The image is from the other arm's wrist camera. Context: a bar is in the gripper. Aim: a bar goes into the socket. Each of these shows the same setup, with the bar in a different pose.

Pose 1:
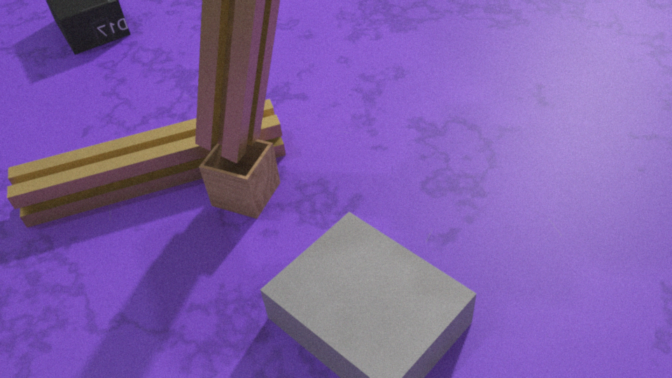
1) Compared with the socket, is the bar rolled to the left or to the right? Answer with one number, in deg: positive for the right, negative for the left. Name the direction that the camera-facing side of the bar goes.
-1

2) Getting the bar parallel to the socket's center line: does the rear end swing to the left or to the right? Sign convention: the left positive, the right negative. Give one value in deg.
14

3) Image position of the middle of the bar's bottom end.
(228, 139)

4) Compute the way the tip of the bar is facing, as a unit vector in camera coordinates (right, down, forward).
[-0.20, 0.66, 0.72]

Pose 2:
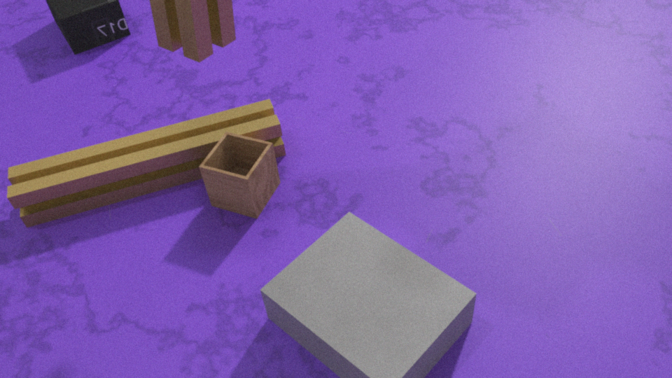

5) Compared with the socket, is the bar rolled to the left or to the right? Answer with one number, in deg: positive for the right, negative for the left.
-10

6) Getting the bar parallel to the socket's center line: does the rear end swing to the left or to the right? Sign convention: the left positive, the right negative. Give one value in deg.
6

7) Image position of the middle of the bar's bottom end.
(197, 42)

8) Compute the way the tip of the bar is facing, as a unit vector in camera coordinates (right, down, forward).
[-0.02, 0.74, 0.67]

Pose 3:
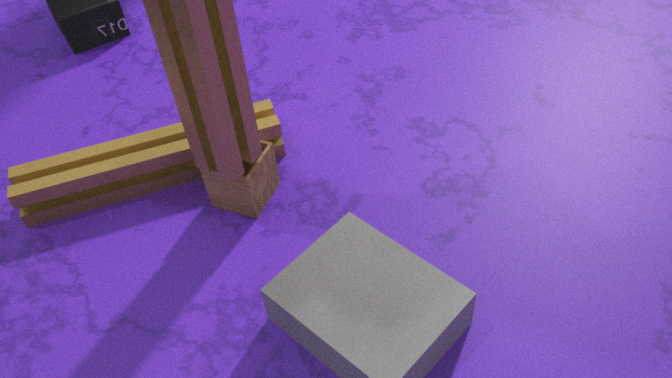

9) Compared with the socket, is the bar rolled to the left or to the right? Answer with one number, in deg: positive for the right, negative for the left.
-9

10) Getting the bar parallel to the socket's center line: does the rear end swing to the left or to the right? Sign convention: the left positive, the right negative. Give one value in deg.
0

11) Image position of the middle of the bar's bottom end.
(229, 159)

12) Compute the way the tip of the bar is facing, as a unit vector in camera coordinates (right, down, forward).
[0.04, 0.64, 0.77]

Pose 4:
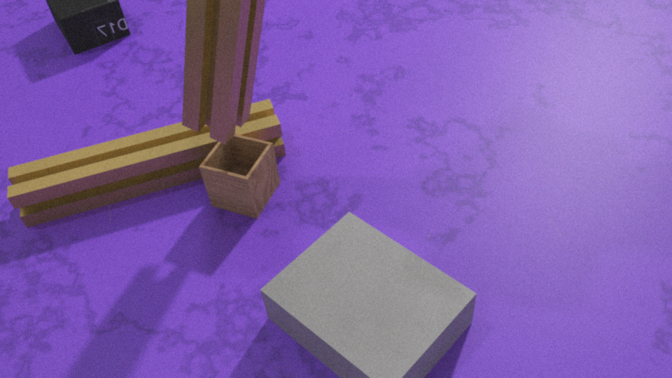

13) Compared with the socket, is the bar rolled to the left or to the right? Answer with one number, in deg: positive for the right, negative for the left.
0

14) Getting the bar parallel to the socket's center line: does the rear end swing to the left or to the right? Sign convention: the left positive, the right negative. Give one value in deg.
15

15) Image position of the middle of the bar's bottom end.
(216, 121)

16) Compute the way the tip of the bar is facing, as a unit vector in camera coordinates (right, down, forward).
[-0.21, 0.67, 0.72]

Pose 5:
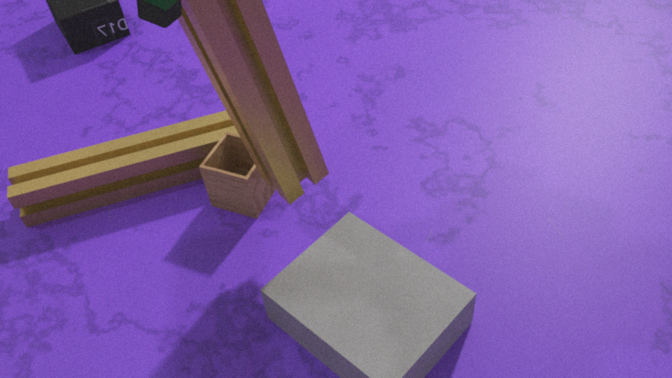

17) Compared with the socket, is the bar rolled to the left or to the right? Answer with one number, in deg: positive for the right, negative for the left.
-29

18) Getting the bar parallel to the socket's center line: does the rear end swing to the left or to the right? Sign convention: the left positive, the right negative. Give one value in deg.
-10

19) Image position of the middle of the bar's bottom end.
(295, 175)

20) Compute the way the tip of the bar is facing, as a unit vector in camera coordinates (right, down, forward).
[0.22, 0.58, 0.78]

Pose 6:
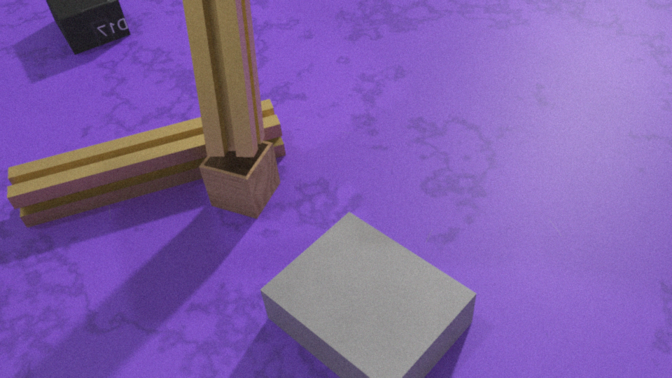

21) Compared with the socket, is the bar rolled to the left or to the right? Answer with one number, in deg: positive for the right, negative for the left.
17

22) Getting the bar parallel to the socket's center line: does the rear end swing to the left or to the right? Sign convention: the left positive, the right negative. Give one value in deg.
6

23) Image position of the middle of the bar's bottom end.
(236, 146)

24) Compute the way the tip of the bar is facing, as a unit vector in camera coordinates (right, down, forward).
[0.04, 0.87, 0.49]
